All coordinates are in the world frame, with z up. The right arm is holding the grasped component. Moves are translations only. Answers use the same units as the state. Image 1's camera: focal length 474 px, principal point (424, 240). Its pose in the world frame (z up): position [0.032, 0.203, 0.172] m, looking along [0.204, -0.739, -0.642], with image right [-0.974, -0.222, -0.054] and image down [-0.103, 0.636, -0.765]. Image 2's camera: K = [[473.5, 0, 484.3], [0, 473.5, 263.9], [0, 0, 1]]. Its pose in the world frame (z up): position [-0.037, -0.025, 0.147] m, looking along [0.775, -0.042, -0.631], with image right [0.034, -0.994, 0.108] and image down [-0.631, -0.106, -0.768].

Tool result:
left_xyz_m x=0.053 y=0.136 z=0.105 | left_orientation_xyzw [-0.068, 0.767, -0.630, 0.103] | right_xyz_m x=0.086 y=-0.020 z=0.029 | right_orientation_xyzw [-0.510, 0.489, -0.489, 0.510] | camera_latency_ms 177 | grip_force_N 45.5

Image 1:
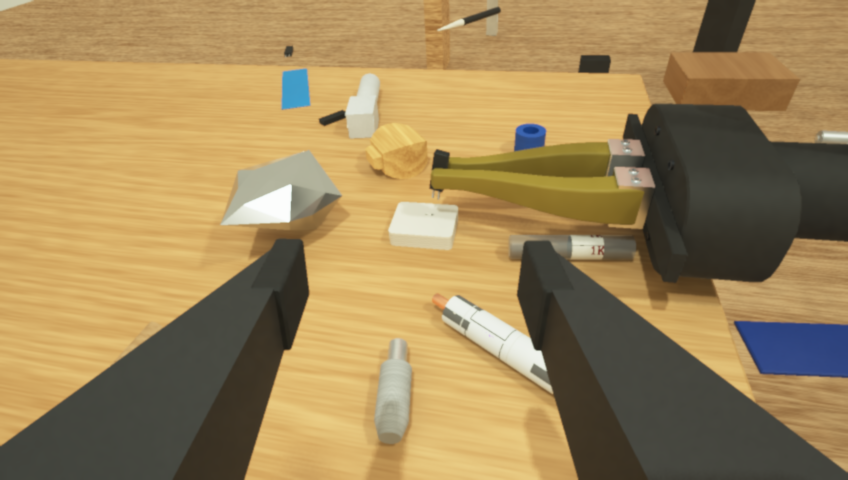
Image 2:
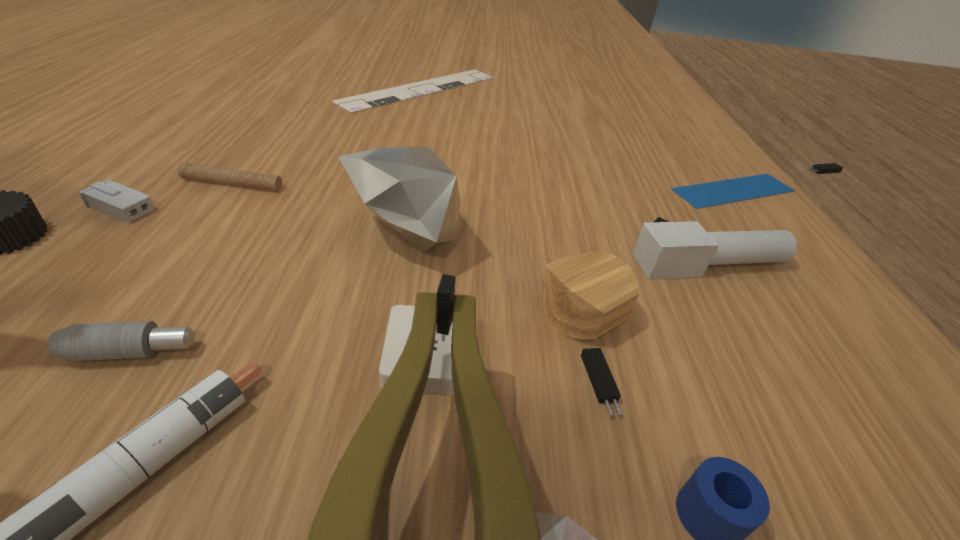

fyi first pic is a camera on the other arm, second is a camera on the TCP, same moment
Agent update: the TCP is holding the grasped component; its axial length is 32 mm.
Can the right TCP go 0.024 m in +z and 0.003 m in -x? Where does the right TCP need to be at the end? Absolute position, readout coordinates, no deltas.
x=0.083 y=-0.020 z=0.053
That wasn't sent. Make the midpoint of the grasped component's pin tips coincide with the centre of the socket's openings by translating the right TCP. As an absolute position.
x=0.089 y=-0.017 z=0.019
